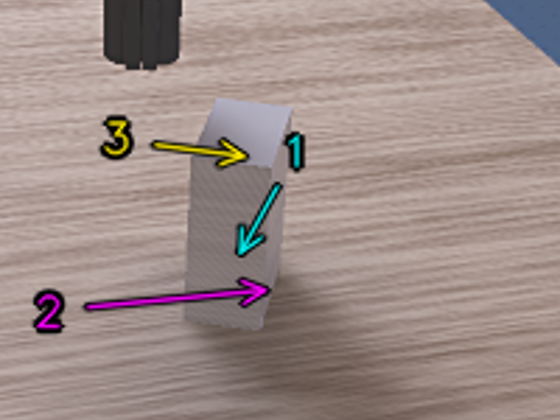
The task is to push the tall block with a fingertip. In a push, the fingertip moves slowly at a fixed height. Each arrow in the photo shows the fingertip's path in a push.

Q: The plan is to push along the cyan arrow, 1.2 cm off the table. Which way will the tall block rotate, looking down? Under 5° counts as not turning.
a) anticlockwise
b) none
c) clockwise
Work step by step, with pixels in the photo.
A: The push goes from (277, 185) to (240, 252).
In the photo, it goes mostly down.
The center of mass is at (238, 212). Projected to the push's height, it's at (235, 262).
The push's line passes through the center of mass.
Pushing down, through the center of mass, slides it with almost no turn.
Answer: b
